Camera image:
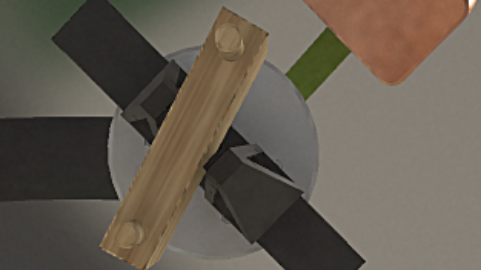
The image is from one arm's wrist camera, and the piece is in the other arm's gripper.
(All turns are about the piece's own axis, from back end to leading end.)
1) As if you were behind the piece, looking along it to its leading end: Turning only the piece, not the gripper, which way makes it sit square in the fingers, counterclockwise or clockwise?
counterclockwise
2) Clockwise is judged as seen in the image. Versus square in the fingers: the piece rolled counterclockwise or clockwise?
counterclockwise
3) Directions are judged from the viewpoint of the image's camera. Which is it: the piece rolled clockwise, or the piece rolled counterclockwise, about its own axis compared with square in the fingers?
counterclockwise
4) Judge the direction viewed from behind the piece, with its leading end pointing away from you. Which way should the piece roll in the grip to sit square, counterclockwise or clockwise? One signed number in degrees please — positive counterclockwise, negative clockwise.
16
